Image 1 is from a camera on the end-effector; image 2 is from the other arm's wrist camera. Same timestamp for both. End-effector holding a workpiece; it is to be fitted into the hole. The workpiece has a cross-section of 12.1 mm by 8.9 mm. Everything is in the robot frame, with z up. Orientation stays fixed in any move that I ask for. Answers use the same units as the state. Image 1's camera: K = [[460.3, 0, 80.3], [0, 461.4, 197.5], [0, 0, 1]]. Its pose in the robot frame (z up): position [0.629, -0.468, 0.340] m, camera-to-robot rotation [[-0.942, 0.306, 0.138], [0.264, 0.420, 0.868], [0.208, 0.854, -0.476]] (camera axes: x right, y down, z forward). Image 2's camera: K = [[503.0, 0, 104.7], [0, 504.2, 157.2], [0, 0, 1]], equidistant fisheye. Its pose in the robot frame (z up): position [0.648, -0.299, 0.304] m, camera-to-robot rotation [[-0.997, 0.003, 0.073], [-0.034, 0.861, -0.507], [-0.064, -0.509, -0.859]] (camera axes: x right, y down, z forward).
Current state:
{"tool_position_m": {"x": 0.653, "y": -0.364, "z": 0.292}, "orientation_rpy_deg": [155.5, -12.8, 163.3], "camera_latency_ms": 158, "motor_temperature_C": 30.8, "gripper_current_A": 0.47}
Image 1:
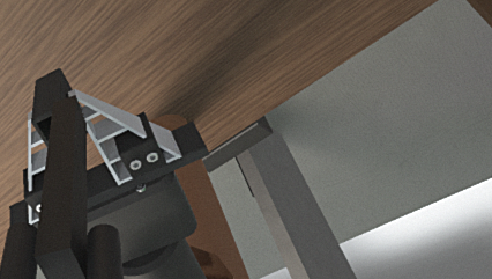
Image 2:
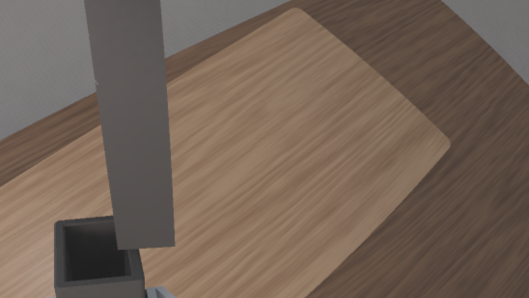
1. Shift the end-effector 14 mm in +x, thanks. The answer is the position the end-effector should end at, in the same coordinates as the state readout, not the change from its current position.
{"x": 0.667, "y": -0.364, "z": 0.292}
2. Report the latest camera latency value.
158 ms
